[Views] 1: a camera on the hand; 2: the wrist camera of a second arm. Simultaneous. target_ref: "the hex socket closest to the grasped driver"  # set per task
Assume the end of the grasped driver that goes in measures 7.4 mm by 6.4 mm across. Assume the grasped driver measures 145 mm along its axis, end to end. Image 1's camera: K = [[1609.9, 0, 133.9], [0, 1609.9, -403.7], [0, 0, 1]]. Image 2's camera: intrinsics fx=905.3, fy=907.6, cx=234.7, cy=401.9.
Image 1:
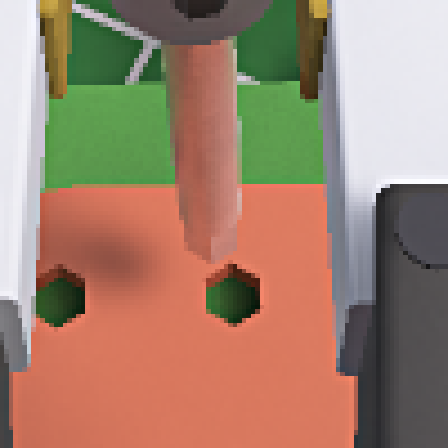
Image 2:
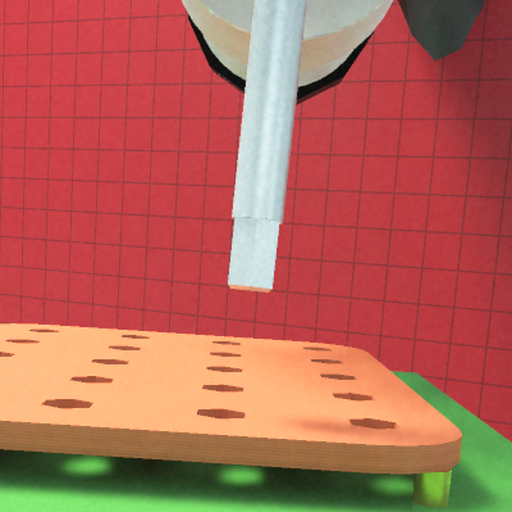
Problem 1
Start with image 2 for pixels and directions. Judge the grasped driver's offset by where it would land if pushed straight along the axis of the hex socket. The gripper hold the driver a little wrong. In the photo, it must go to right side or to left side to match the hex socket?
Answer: Left side

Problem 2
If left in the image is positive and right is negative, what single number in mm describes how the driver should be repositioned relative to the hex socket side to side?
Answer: +3.0 mm

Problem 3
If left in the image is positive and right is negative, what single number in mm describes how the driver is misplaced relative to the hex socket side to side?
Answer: -3.0 mm

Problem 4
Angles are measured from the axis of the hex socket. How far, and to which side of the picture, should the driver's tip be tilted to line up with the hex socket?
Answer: 2° to the right

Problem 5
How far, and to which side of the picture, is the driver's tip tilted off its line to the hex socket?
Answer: 2° to the left

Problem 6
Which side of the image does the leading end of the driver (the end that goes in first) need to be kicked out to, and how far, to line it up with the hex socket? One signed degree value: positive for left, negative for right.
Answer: -2°

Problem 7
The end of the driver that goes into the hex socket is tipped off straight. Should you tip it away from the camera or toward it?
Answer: away

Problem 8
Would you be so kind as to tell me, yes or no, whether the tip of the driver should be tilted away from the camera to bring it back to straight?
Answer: Yes
